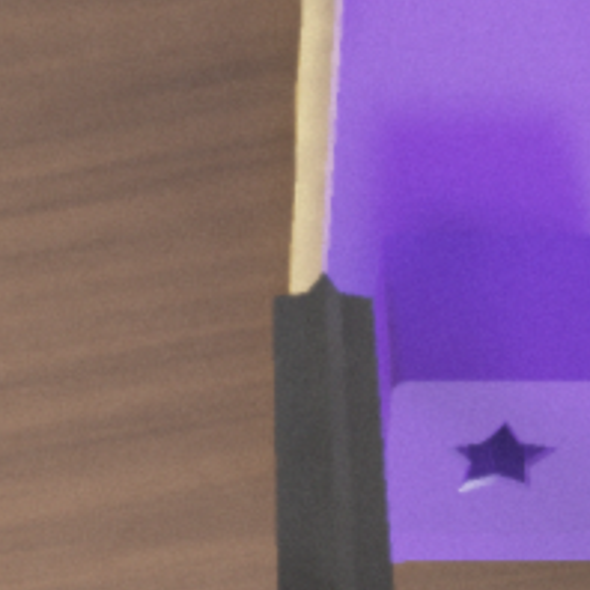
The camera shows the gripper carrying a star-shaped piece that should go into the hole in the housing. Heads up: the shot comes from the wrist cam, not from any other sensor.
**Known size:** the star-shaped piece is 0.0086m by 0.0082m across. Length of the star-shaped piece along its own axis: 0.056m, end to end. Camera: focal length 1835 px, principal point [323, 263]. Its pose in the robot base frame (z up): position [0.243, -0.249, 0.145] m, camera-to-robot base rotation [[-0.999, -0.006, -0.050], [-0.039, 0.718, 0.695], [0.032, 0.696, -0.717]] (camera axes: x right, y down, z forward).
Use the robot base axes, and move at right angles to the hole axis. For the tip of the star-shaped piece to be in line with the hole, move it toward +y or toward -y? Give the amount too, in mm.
+y, 22.0 mm

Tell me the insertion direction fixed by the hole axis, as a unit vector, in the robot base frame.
[0.00, 0.00, -1.00]

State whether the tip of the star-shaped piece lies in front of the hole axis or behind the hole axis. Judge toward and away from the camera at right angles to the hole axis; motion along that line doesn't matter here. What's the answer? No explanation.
In front

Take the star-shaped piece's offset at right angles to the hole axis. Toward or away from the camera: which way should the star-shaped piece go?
Away from the camera

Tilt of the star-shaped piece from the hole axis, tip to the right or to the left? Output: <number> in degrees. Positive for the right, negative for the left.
0

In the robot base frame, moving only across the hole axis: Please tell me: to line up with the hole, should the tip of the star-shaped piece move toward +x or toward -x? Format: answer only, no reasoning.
-x

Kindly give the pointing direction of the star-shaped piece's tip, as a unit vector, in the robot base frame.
[0.00, 0.00, -1.00]
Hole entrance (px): [499, 460]
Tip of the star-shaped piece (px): [322, 308]
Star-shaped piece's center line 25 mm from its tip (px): [332, 544]
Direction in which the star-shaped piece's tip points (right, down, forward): [-0.03, -0.70, 0.72]
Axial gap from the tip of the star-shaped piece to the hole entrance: 1.5 mm
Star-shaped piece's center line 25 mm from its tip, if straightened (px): [332, 544]
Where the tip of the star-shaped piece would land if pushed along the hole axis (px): [321, 295]
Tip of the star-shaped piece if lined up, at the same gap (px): [500, 473]
